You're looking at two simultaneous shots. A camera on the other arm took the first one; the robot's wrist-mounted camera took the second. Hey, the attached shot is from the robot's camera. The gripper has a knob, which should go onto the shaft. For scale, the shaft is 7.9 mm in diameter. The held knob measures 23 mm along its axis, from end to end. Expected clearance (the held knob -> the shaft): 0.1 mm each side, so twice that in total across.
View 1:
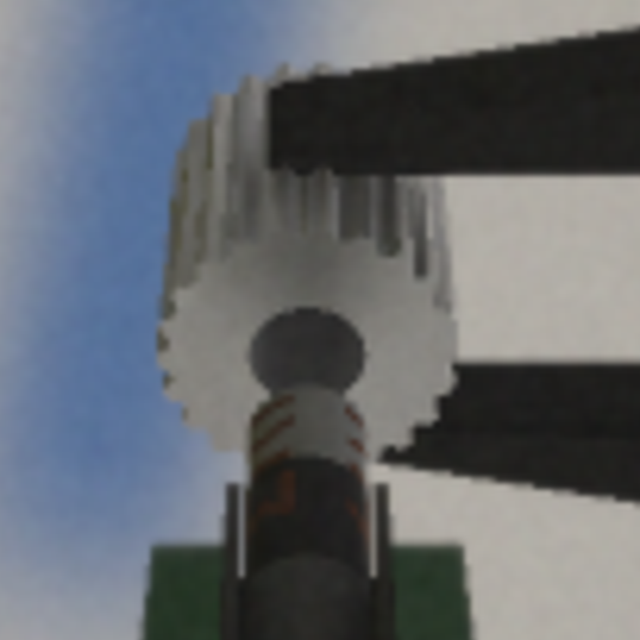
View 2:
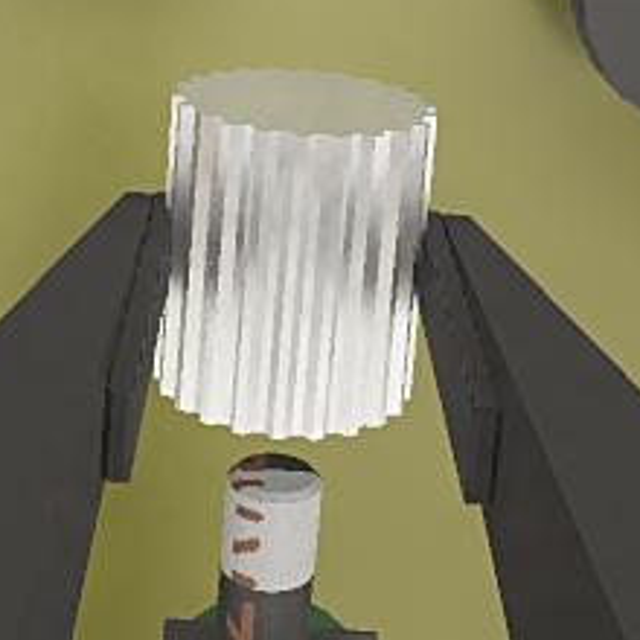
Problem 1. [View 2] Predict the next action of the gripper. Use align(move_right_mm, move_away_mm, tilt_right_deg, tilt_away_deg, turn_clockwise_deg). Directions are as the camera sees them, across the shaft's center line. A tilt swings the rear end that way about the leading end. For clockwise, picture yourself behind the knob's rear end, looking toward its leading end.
align(0.1, 0.0, 0, 0, 0)
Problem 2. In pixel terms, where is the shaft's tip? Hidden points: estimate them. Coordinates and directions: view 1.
x=307, y=428
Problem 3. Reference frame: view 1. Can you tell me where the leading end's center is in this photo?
x=307, y=356
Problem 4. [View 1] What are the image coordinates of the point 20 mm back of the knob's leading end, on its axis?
x=308, y=206
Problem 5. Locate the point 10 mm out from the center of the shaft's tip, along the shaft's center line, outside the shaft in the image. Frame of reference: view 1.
x=307, y=344
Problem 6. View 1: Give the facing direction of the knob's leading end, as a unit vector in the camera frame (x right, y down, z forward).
[0.00, 0.59, -0.81]
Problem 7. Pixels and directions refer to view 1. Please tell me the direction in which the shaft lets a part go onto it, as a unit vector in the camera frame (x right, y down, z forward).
[0.00, 0.58, -0.81]
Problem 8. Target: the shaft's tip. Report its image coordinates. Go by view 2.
x=275, y=472
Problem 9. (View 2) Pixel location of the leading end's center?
x=282, y=378
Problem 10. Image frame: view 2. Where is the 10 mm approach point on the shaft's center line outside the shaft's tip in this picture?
x=285, y=358
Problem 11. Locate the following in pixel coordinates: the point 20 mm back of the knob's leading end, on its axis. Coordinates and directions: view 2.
x=301, y=142
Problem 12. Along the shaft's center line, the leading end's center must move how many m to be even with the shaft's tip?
0.008 m
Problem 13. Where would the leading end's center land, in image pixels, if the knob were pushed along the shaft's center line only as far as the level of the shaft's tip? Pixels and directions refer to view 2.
x=274, y=472
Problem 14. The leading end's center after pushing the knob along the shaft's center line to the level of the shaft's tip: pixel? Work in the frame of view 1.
x=307, y=427
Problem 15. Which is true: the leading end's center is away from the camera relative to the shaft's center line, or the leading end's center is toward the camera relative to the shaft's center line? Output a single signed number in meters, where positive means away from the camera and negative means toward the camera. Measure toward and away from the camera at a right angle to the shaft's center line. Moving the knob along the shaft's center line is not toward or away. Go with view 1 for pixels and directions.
0.000
